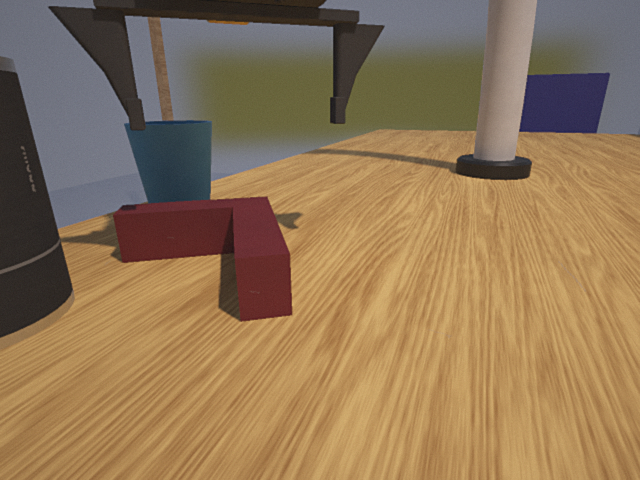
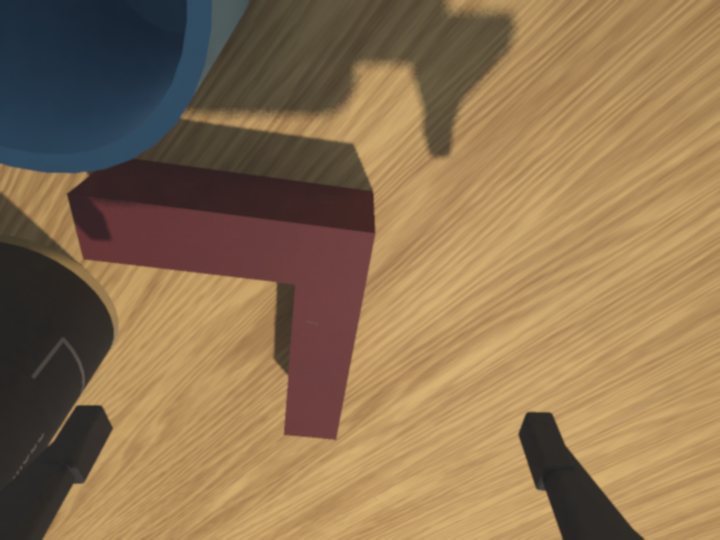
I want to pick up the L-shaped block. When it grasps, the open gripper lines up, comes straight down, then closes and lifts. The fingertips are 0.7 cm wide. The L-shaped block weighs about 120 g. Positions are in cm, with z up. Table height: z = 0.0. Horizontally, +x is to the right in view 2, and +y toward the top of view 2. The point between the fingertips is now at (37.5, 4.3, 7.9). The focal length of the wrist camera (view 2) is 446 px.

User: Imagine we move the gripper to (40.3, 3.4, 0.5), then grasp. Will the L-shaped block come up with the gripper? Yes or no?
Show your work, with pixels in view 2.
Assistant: Open fingertips: (270, 276) and (532, 280)
Their height above the table: 0.5 cm
Way in: clear.
The fingers overlap it by 2.5 cm from their tips.
Width at the pads: 2.3 cm
Once gripped, the pads press on it head-on.
Weight: about 120 g
Center of mass: (281, 287), 1.8 cm horizontally from the middle of where it's gripped
The pads can hold that.
Answer: Yes

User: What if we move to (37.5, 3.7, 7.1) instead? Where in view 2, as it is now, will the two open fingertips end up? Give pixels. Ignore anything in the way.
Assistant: (130, 405) and (507, 410)
